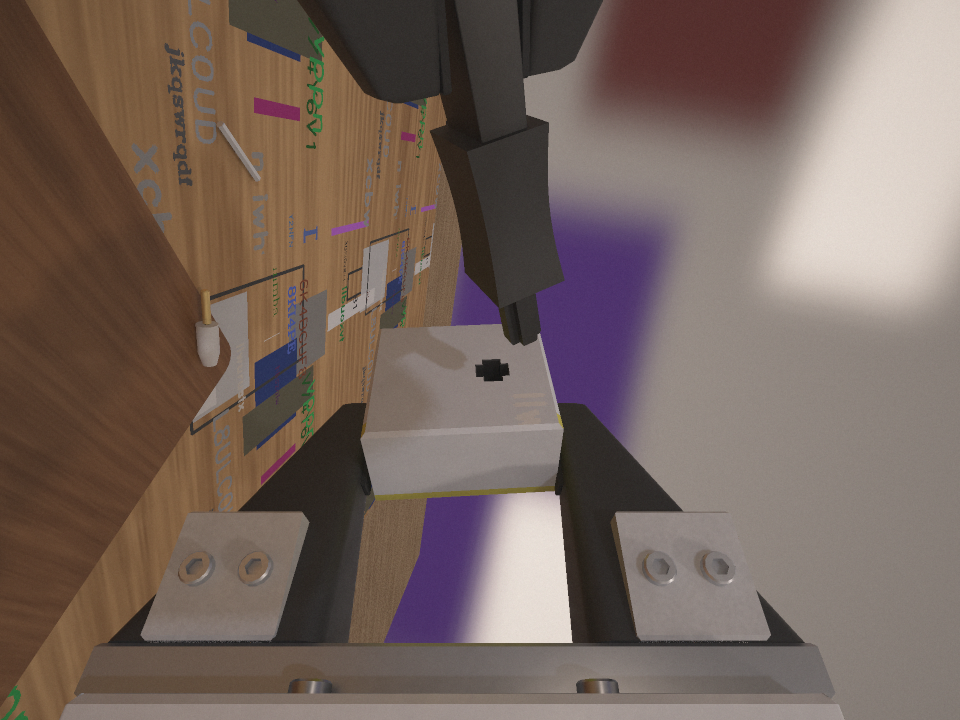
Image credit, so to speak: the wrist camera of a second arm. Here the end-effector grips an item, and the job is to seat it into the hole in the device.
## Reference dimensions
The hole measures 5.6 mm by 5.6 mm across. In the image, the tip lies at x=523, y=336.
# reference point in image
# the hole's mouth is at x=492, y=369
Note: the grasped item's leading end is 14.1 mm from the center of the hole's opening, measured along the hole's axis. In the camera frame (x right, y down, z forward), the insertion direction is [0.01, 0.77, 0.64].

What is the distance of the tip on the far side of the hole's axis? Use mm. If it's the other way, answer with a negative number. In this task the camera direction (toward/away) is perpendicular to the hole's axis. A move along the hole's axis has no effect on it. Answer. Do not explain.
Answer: -8.3
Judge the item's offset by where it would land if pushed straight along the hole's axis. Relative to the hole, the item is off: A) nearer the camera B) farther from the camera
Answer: A
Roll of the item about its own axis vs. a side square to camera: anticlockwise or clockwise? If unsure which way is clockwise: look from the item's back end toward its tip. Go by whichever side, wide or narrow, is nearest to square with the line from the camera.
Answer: Anticlockwise
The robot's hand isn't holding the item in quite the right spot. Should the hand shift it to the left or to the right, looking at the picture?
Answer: It should shift it to the left.
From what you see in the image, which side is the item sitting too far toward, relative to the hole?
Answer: The right
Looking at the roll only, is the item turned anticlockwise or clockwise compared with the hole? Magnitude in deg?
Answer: 21° anticlockwise
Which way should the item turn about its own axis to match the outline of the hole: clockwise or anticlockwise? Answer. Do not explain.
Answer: Clockwise
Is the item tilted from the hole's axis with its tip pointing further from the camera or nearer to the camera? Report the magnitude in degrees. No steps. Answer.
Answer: 1° further
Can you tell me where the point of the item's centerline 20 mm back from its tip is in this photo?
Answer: x=500, y=208
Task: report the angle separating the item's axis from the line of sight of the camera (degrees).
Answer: 52
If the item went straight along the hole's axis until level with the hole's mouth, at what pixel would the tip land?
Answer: x=519, y=403
